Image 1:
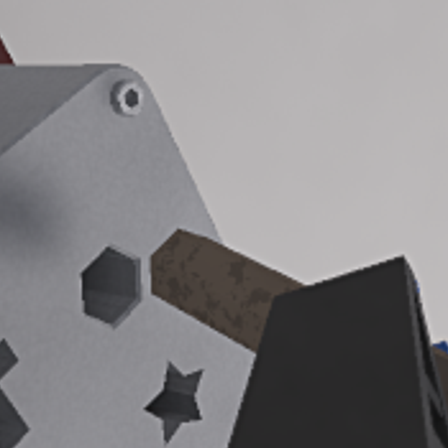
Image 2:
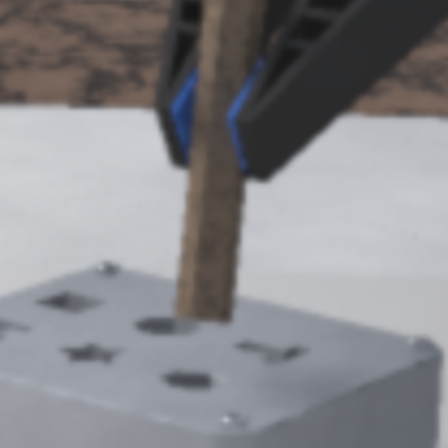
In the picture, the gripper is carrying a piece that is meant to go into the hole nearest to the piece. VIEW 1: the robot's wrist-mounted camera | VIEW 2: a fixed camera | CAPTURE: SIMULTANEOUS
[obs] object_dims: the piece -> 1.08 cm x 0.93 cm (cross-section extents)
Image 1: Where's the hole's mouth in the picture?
[112, 286]

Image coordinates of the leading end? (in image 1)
[179, 265]

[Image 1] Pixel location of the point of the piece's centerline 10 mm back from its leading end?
[227, 290]

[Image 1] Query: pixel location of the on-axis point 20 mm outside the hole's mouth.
[219, 306]

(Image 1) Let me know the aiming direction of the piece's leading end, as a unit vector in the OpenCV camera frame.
[-0.70, -0.30, 0.65]

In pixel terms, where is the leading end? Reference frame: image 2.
[203, 319]

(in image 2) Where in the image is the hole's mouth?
[193, 379]

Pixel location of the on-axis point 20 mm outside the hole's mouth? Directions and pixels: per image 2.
[196, 274]

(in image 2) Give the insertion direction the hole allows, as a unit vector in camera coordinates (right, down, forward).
[-0.06, 0.94, 0.33]

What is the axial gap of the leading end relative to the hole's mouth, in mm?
13

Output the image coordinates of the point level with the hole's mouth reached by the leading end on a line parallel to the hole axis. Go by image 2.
[200, 386]

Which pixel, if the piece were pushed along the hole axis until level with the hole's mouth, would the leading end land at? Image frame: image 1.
[113, 254]

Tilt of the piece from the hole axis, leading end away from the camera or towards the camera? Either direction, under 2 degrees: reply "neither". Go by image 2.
towards

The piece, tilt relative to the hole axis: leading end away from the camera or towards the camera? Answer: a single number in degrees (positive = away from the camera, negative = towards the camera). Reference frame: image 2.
-13

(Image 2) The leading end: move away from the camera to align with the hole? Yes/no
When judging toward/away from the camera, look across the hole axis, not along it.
yes

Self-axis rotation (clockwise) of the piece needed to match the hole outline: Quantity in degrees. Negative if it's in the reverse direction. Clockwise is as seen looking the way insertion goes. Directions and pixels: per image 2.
9

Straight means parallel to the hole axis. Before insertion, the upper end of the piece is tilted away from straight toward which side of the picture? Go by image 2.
Right

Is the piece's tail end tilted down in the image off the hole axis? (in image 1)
yes

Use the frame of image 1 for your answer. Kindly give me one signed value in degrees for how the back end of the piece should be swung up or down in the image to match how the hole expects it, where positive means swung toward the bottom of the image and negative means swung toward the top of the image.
-13°
